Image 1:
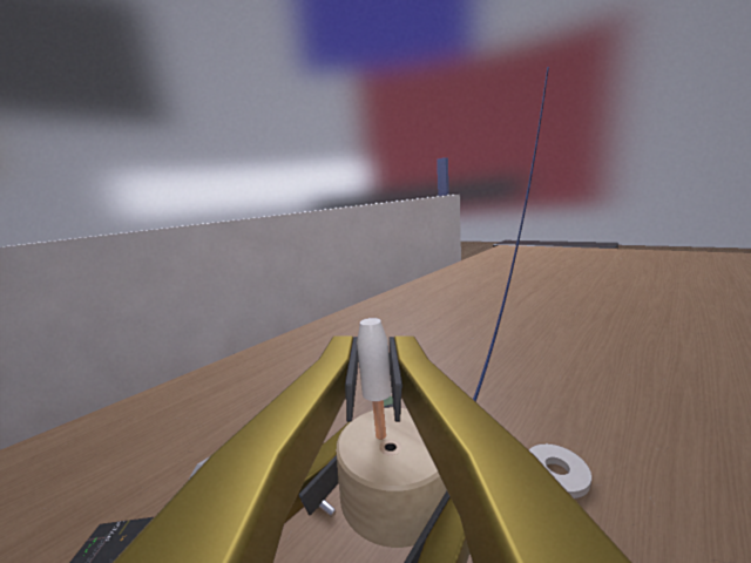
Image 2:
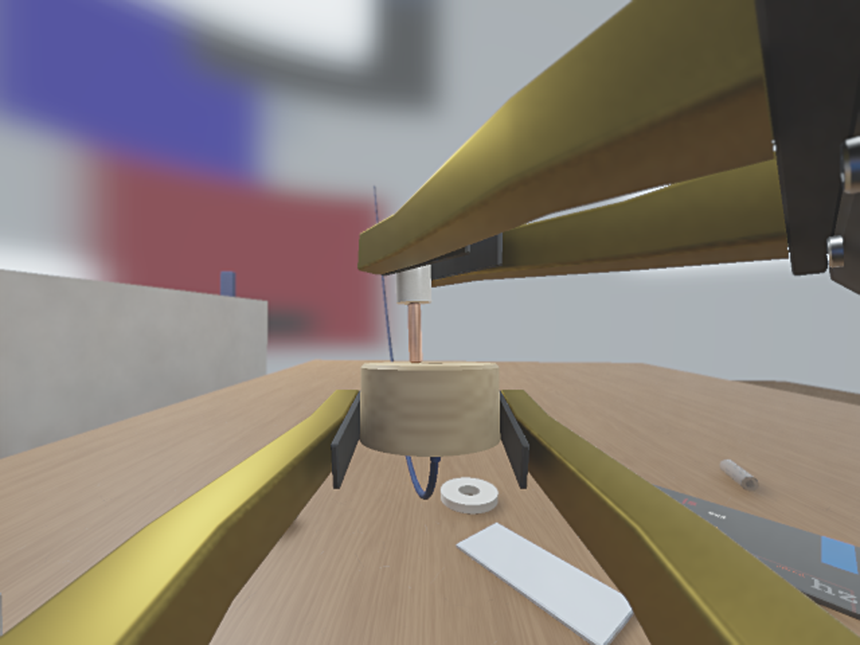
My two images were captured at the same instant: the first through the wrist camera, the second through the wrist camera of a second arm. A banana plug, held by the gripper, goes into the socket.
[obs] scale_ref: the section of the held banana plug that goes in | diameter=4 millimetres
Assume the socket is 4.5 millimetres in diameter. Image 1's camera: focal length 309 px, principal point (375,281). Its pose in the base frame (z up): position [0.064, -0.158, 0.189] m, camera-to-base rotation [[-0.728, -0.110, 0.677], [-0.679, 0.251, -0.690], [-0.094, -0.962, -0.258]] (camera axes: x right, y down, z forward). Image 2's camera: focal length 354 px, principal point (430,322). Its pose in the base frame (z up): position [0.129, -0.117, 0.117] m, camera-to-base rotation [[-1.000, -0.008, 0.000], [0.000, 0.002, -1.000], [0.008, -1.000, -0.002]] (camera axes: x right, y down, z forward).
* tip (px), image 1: (381,437)
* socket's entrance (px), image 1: (390,447)
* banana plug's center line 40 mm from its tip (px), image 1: (371,334)
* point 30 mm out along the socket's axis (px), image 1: (387,367)
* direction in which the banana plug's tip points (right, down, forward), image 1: [0.09, 0.98, 0.19]
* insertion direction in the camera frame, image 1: [0.04, 0.98, 0.19]
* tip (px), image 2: (415,363)
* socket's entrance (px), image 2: (435,363)
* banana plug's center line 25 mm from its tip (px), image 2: (413,279)
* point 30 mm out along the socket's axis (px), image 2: (435,263)
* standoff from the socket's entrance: 0 mm
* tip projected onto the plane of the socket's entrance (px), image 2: (415,363)
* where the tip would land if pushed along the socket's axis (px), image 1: (381,437)
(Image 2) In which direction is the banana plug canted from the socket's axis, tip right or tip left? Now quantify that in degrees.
right, 2°
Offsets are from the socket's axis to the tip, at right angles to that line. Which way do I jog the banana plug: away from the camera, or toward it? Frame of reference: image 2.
toward
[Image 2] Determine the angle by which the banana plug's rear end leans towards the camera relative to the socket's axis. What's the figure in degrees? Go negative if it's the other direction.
2
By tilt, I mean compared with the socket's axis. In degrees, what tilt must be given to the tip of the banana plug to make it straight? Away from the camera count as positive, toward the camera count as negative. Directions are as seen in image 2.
-2°
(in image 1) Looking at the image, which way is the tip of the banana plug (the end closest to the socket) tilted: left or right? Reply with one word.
right
